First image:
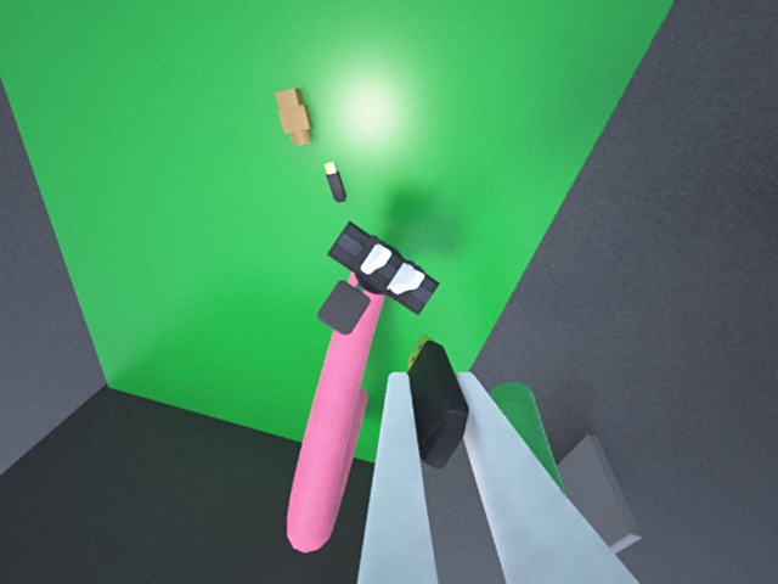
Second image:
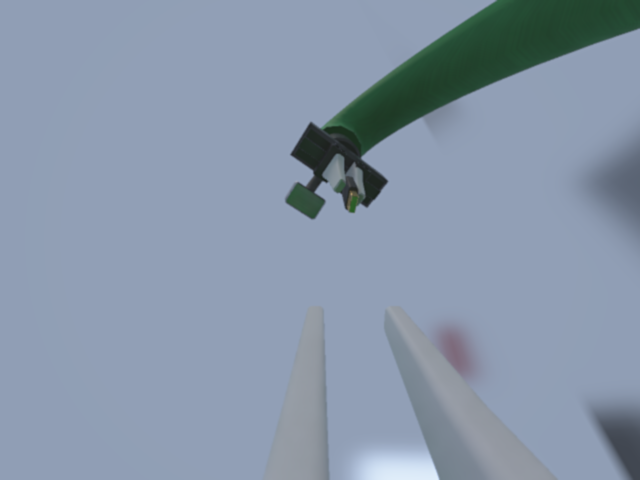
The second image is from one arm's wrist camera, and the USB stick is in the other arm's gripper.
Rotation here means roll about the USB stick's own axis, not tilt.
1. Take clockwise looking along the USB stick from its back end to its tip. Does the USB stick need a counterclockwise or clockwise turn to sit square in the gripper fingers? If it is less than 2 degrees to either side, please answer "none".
Counterclockwise
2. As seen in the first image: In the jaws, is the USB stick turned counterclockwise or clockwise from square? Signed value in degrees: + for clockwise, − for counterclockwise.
27
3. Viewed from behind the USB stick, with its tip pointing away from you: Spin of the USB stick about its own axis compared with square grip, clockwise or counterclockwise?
Clockwise
